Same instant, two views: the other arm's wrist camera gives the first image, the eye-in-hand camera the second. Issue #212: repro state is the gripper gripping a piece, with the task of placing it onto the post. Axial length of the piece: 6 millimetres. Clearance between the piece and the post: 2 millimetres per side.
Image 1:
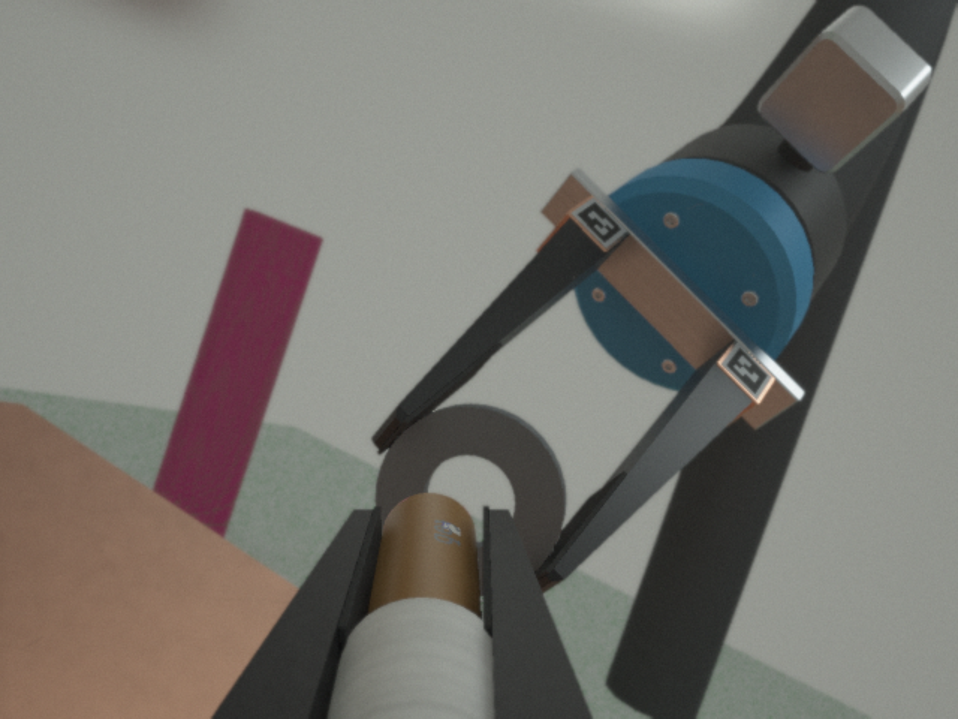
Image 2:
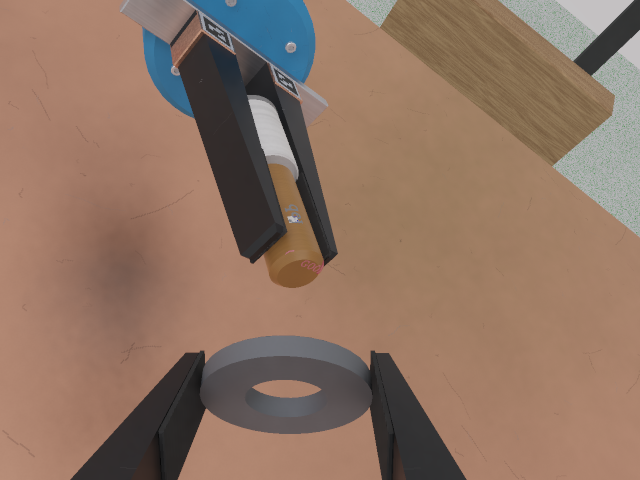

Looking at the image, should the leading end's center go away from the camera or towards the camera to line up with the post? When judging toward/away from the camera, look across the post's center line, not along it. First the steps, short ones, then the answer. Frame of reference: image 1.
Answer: Image 1: leading end at (468, 502), post at (429, 531)
Image 2: leading end at (287, 379), post at (298, 274)
Let g be the gap along the axis, d the offset away from image 1's camera, and s the offset to the right in image 1
s ≈ 7.8 mm
In image 1 it looks 7.0 mm out along the axis: 0.42 g - 0.91 d + 0.05 s = 7.0
In image 2 it looks 25.2 mm out along the axis: 0.8 g + 0.36 d - 0.48 s = 25.2
Solving: g = 32.7 mm, d = 7.8 mm
Answer: Towards
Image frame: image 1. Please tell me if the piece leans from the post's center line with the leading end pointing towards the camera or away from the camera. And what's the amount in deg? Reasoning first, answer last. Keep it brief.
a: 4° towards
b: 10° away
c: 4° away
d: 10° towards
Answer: Leading end at (468, 502)
10 mm back along its center line: (475, 493)
If it were straight, that would be at (467, 485)
The difference has a component of 7.3 px away from the camera
At about 3.95 px/mm, that's 7.3 / 3.95 = 1.8 mm
Its back end leans asin(1.8 / 10) = 10° that way, so its leading end points towards the camera
Answer: d
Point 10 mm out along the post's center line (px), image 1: (430, 510)
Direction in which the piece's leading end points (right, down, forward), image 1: [-0.17, 0.06, -0.98]
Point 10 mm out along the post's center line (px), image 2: (306, 300)
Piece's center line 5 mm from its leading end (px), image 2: (286, 397)
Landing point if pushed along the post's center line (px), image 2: (261, 282)
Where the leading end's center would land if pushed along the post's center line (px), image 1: (471, 570)
